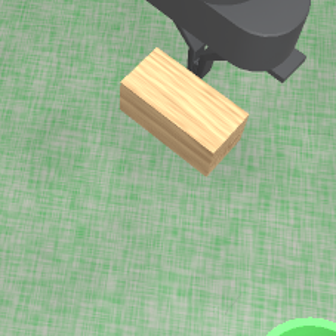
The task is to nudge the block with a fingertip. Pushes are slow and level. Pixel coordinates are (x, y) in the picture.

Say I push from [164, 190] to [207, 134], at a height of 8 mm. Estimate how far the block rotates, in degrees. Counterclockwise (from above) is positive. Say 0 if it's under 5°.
30
